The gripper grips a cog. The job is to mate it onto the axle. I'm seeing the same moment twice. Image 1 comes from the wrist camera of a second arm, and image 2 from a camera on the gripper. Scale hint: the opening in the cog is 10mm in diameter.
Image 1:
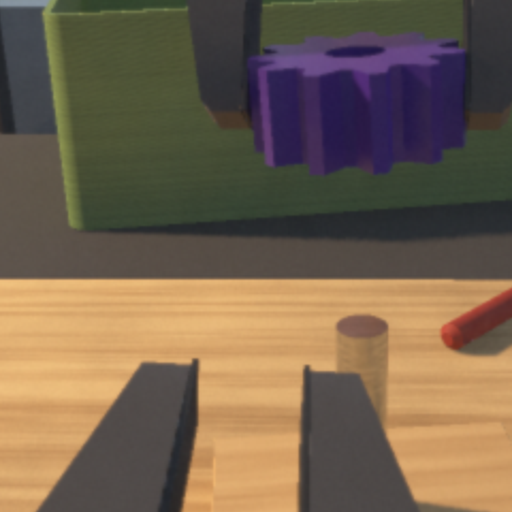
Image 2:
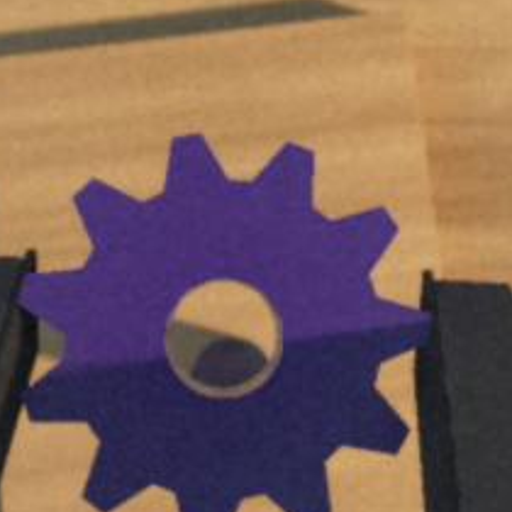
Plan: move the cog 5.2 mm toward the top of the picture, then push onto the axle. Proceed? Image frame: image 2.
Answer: Not yet. That move goes the wrong way. Swing the cog's tail end 2° to the left, pivoting on its leading end. Move the cog 5.2 mm toward the bottom of the picture. Then guide it straight on.
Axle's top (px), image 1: [361, 326]
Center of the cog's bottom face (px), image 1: [359, 143]
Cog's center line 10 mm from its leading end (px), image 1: [356, 84]
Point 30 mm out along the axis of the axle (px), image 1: [361, 172]
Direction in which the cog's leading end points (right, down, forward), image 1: [0.07, 0.93, 0.37]
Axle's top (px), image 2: [232, 379]
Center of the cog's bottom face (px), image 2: [223, 334]
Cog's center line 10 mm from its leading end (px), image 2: [223, 336]
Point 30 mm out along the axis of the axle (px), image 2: [223, 388]
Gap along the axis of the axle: 36.8 mm
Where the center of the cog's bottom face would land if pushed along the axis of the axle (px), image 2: [234, 334]
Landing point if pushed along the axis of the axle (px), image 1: [360, 339]
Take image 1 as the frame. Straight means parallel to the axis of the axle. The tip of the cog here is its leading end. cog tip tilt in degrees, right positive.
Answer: 2
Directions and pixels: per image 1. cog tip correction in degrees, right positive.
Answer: -2
